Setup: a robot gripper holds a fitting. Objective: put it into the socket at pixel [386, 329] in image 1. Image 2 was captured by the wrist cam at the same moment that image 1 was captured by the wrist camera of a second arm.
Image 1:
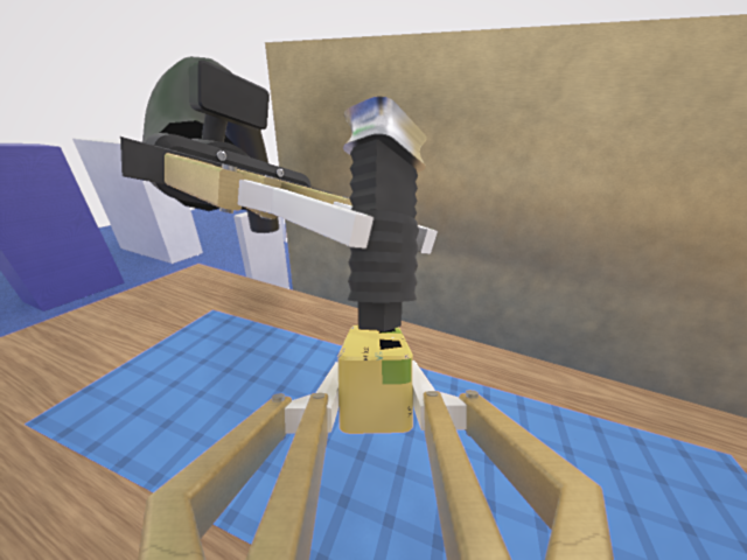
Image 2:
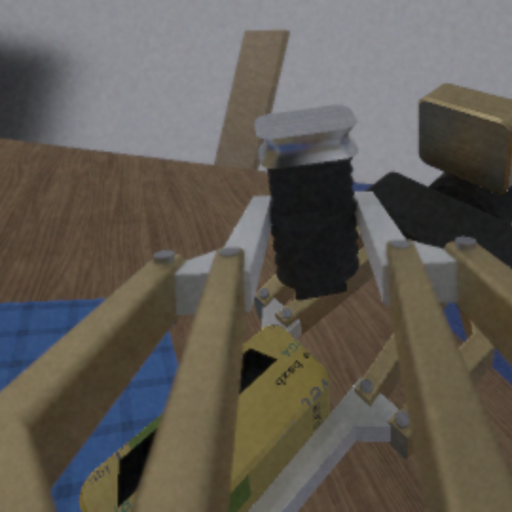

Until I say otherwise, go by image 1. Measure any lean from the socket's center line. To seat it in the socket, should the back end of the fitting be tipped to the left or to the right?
left
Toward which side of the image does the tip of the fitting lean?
Left
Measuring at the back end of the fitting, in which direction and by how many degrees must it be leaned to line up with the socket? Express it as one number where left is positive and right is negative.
+2°
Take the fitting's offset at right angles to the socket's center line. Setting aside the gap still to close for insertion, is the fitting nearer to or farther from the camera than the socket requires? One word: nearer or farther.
nearer
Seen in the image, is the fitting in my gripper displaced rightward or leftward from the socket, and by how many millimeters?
Leftward, 2 mm
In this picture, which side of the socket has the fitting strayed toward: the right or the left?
It has strayed toward the left.
